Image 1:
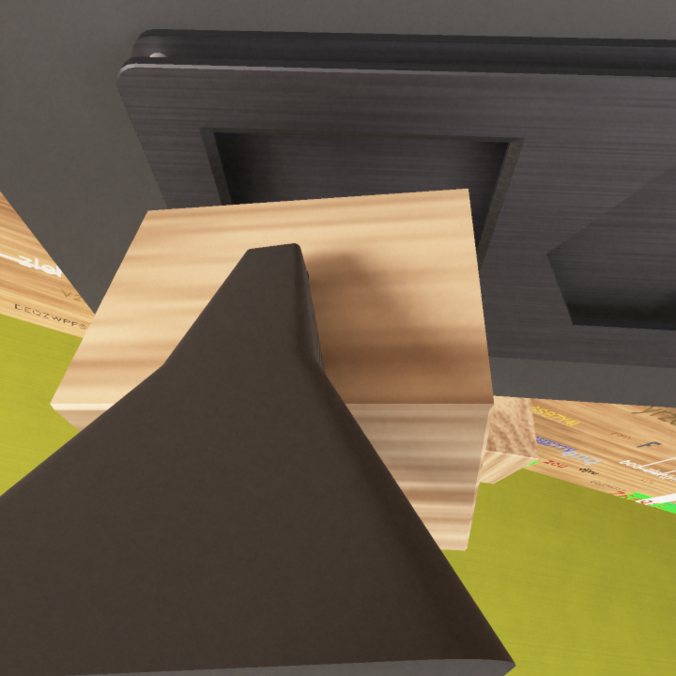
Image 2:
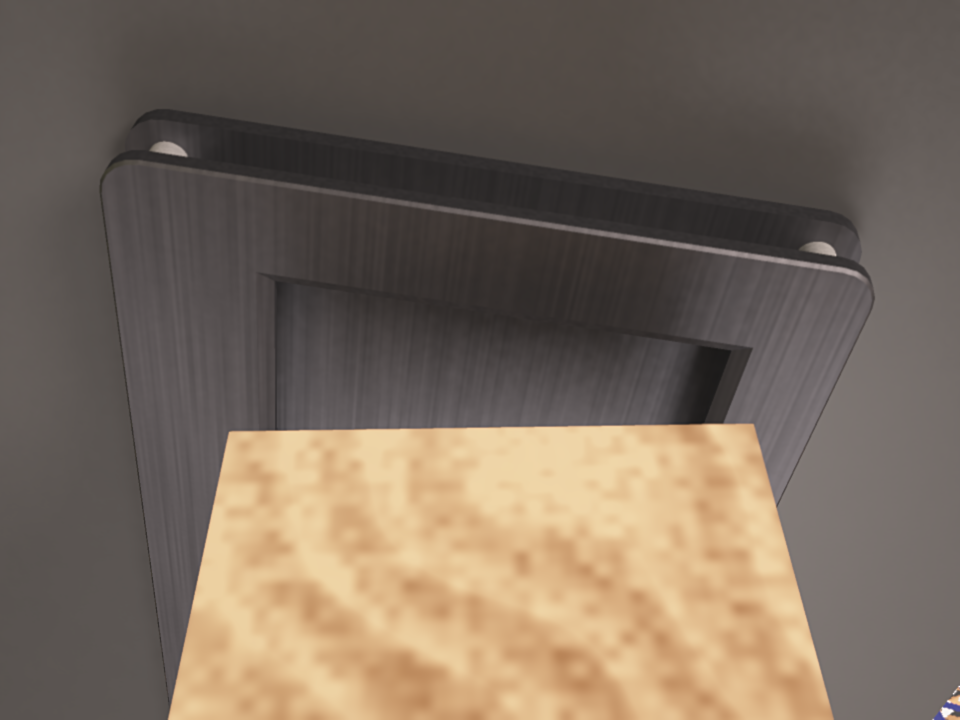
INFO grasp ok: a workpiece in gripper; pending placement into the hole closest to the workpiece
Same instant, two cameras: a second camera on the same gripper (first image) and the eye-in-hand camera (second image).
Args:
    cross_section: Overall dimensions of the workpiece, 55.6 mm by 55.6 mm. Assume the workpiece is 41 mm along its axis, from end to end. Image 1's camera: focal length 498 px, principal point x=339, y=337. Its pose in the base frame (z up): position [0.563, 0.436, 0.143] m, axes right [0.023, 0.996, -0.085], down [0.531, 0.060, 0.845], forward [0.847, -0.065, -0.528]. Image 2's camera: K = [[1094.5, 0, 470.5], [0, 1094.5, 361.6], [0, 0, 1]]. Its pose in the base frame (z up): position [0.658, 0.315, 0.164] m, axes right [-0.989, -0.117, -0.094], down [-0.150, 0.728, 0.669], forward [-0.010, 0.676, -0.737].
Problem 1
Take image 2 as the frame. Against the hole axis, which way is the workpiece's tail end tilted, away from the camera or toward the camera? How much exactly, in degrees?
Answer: Away, 0.4°

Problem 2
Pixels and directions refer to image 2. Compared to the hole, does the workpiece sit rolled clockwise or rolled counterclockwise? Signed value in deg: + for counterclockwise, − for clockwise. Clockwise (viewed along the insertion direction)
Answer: +7.5

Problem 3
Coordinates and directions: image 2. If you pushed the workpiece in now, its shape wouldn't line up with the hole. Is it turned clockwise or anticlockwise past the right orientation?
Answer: It's turned anticlockwise past it.

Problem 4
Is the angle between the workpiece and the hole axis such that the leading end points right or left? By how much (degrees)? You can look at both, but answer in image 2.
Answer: Left, 5.9°

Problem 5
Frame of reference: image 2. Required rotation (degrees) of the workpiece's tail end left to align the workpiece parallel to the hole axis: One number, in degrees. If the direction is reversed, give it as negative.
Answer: +5.9

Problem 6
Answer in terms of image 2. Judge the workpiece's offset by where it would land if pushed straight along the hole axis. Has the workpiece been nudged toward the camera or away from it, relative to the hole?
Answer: Toward it

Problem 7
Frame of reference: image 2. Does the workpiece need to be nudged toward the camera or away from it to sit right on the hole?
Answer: Away from it

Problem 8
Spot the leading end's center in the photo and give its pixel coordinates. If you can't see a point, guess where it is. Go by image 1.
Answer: x=326, y=306

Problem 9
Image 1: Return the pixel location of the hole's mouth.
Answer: x=357, y=244

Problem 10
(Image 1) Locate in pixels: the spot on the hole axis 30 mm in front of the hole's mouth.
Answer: x=347, y=352

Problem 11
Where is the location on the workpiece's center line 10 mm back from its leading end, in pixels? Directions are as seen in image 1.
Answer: x=321, y=344

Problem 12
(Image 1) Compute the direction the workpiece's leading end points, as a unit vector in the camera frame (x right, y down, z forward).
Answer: [0.09, -0.79, 0.61]

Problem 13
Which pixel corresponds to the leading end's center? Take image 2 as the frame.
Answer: x=491, y=579

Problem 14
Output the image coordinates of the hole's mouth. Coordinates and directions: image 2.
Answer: x=474, y=475

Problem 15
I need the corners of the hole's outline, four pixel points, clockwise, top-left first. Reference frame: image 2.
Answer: x=272, y=287, x=732, y=357, x=631, y=621, x=274, y=567

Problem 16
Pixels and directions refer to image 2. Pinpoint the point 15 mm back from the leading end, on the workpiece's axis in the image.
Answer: x=494, y=688

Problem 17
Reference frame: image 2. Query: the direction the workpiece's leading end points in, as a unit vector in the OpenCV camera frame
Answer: [-0.01, -0.68, 0.73]

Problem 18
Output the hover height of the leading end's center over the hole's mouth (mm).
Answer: 21 mm

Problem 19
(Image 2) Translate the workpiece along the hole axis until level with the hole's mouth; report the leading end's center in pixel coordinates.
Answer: x=503, y=454

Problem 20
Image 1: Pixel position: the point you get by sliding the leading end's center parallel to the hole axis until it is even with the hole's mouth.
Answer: x=335, y=233
